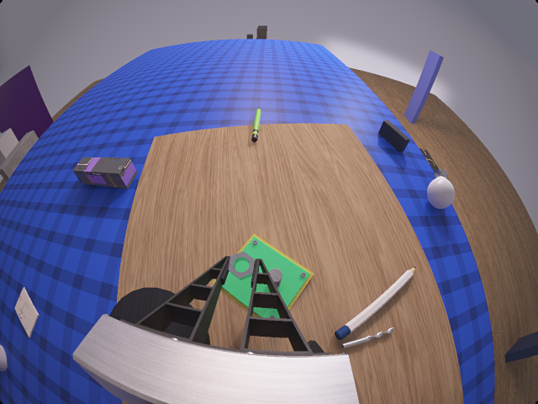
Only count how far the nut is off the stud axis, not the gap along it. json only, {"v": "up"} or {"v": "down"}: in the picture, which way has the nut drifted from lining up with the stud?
{"v": "up"}

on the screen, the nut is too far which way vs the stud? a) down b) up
b

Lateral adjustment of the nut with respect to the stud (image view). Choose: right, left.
Right
